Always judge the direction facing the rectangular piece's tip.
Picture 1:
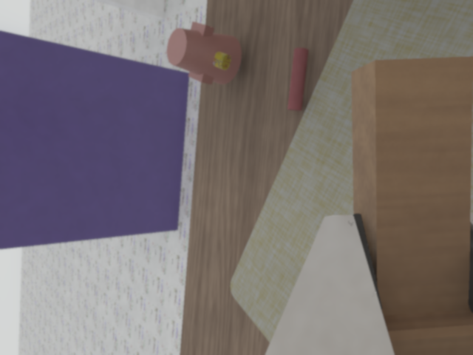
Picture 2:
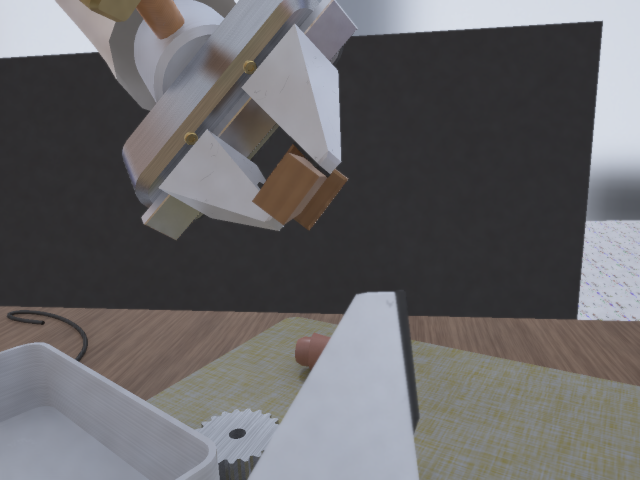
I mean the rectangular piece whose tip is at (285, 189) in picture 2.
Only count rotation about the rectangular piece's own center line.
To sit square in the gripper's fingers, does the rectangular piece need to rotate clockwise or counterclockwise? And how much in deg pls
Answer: clockwise, 5°
